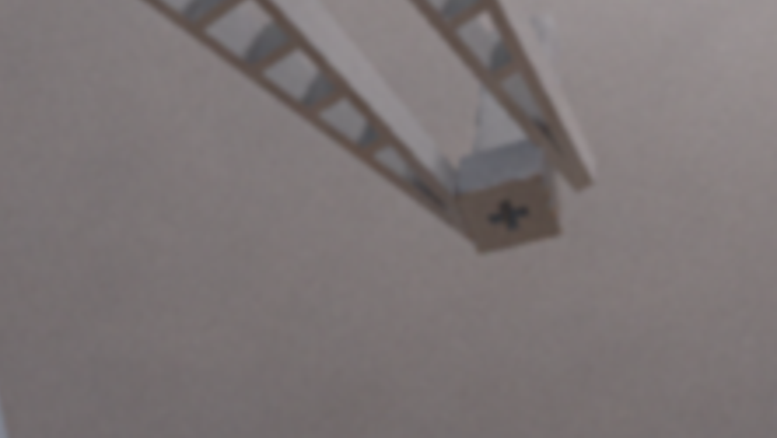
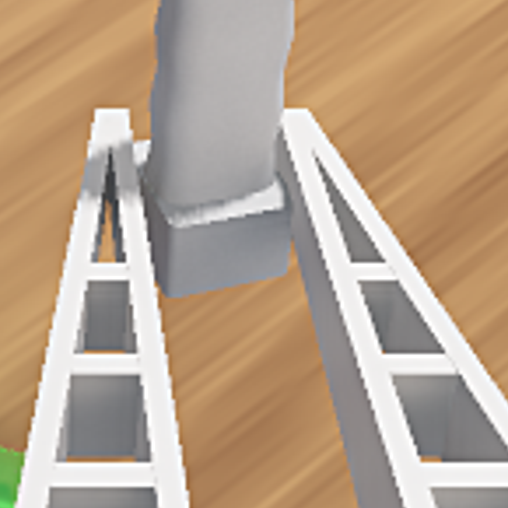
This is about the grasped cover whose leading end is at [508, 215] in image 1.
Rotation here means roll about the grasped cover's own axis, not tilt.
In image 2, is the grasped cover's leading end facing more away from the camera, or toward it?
Away

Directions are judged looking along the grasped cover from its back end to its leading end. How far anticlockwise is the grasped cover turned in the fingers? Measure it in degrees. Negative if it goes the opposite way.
16
